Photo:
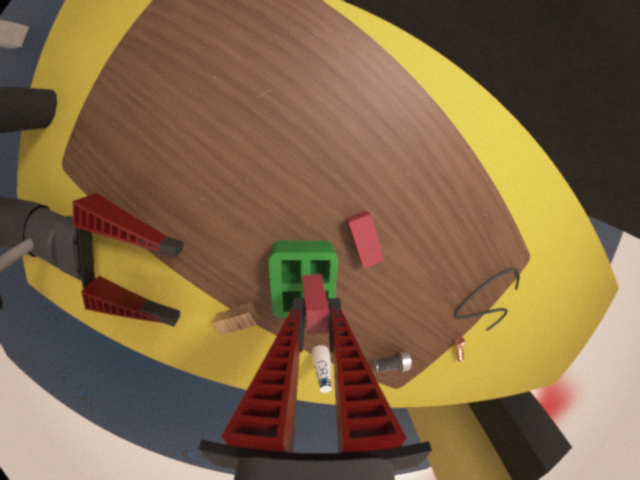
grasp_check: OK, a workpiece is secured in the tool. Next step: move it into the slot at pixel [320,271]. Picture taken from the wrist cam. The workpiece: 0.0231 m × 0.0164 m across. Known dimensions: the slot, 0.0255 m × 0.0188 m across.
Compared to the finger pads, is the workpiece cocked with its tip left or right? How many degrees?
left, 6°
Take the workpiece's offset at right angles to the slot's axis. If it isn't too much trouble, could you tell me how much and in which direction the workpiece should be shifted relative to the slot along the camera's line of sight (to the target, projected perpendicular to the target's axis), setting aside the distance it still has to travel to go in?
6.6 mm toward the camera
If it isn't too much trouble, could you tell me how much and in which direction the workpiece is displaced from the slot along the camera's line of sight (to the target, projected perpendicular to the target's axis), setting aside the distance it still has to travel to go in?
6.6 mm away from the camera
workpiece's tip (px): (312, 285)
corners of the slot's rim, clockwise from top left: (310, 259), (330, 259), (329, 283), (310, 283)
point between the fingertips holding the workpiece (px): (316, 307)
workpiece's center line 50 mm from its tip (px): (317, 319)
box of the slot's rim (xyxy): [310, 259, 330, 283]
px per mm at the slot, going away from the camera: 0.9
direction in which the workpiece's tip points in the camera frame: [-0.13, -0.36, 0.92]
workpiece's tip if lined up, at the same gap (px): (321, 277)
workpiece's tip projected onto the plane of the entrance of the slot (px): (311, 279)
